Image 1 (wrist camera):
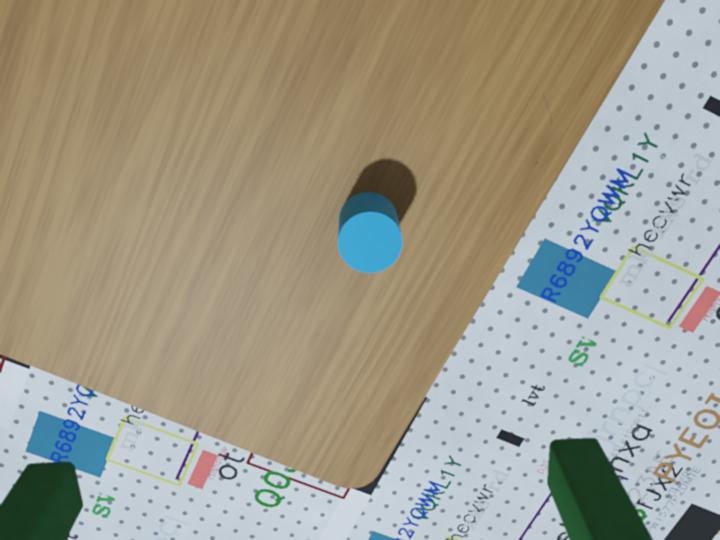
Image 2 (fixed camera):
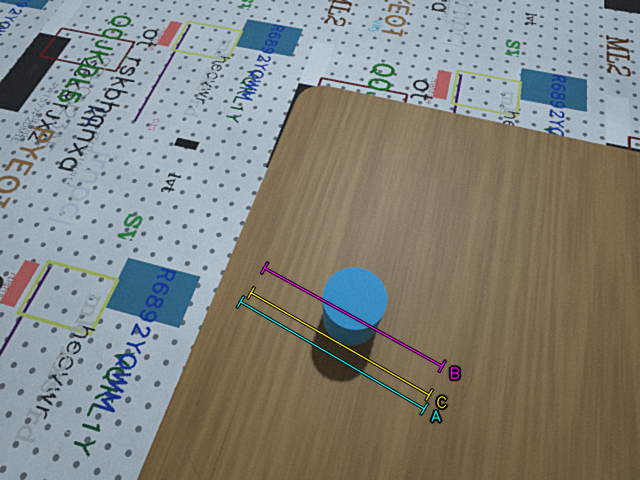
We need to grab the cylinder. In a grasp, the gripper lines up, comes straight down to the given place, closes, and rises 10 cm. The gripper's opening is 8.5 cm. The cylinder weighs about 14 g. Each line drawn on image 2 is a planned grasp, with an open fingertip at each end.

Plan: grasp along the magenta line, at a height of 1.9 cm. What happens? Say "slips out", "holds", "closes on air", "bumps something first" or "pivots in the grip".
holds

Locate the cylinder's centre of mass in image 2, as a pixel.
(352, 308)
